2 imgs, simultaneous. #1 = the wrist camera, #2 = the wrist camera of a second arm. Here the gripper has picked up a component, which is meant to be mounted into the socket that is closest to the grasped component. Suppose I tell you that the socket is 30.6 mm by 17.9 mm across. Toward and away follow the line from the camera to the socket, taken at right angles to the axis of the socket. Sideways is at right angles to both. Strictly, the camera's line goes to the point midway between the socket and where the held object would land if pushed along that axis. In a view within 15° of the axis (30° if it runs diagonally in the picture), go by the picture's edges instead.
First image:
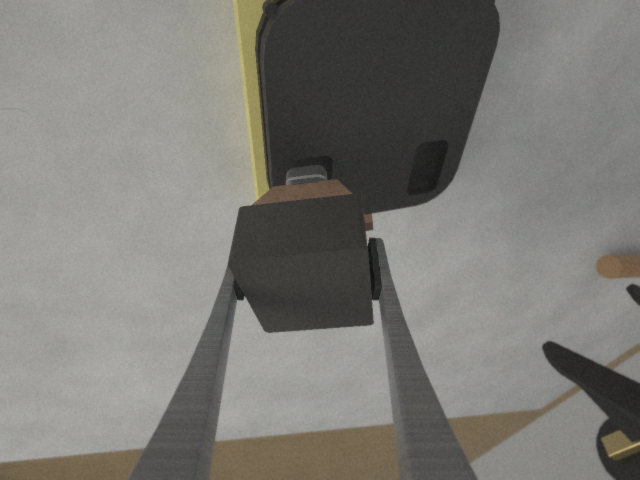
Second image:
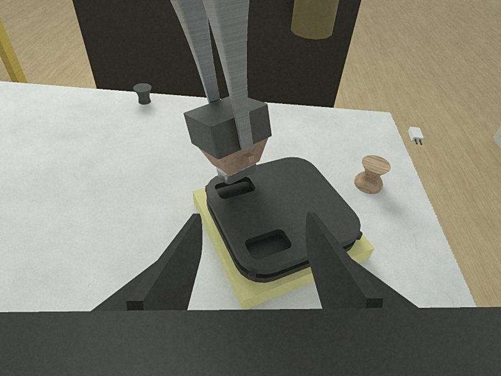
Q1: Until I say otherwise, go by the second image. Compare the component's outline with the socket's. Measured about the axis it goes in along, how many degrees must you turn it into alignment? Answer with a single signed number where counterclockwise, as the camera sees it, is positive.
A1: -11 degrees
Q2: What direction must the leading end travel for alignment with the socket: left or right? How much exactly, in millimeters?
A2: Left, 1.9 mm
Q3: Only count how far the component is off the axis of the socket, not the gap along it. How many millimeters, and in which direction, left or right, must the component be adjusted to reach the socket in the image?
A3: 1.9 mm, left
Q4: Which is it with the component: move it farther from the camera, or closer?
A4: Move it closer to the camera, 5.2 mm.
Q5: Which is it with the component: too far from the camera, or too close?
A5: Too far from the camera, 5.2 mm.
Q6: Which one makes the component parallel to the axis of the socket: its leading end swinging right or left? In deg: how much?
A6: Left, 12°
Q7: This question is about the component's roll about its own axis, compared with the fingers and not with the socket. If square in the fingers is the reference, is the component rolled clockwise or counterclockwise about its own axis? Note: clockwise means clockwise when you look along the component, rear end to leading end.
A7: Counterclockwise
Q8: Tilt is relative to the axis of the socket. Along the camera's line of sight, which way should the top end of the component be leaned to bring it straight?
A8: Toward the camera
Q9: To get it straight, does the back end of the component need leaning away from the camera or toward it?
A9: Toward the camera
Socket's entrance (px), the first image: (313, 186)
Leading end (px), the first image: (310, 191)
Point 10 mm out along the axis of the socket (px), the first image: (319, 198)
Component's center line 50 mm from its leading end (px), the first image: (308, 286)
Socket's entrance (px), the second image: (235, 187)
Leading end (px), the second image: (238, 174)
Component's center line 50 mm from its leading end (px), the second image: (225, 114)
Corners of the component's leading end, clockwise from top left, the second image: (218, 177), (247, 164), (258, 170), (228, 185)
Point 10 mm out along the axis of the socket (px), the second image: (235, 178)
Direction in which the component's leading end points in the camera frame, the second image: [0.15, 0.84, 0.53]
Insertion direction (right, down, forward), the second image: [-0.07, 0.71, 0.70]
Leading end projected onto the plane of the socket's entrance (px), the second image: (237, 183)
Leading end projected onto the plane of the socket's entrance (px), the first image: (305, 180)
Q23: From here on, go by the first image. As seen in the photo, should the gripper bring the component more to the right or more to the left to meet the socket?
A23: It should bring it more to the right.
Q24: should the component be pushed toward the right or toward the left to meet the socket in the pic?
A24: toward the right
